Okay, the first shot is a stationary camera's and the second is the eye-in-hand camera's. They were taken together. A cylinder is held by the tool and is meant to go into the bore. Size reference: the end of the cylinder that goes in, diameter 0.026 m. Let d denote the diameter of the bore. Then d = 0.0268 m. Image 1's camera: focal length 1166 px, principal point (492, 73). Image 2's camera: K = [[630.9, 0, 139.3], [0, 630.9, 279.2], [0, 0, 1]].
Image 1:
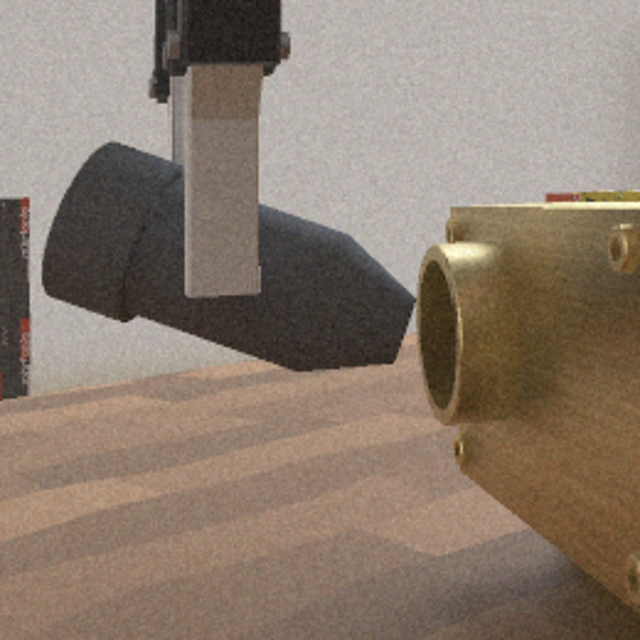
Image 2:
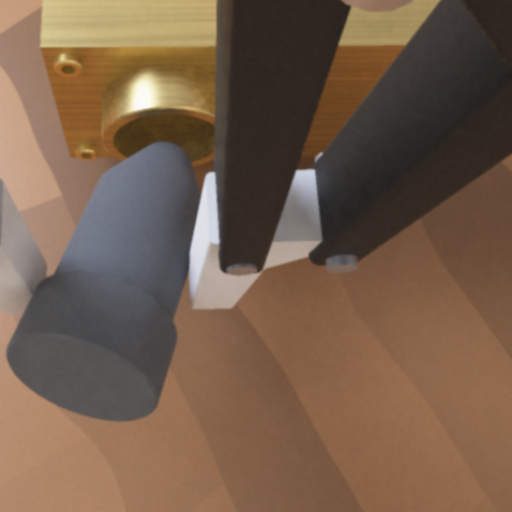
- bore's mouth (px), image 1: (436, 334)
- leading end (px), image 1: (405, 331)
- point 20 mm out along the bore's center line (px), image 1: (327, 342)
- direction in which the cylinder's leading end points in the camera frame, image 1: [0.95, 0.32, -0.03]
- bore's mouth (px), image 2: (167, 141)
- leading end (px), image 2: (167, 161)
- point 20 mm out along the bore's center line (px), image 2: (167, 218)
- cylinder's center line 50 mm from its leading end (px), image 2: (101, 328)
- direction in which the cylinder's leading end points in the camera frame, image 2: [0.28, -0.76, 0.58]
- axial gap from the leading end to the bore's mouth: 5.9 mm
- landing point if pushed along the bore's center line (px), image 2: (167, 139)
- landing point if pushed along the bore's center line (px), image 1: (436, 328)
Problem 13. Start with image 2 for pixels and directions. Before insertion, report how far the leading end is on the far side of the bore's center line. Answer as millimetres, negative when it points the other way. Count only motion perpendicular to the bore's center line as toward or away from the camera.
-1.0
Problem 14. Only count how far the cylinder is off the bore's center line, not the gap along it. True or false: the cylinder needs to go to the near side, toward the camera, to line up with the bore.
False
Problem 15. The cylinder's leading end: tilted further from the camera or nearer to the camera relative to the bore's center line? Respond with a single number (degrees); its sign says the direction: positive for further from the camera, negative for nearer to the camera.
23
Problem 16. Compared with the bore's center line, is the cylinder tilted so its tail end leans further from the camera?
no
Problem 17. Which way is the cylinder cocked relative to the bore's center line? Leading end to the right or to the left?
right
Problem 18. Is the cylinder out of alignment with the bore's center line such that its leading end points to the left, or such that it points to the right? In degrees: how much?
right, 15 degrees
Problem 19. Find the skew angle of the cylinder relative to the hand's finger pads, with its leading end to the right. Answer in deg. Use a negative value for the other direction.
17
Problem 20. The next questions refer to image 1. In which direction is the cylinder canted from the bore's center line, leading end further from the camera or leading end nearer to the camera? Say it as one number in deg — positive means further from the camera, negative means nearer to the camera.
-14
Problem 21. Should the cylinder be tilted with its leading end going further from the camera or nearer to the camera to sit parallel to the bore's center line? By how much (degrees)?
further, 14 degrees
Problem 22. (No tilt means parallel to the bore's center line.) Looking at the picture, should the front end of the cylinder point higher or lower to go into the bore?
higher
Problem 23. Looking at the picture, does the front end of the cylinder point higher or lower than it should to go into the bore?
lower
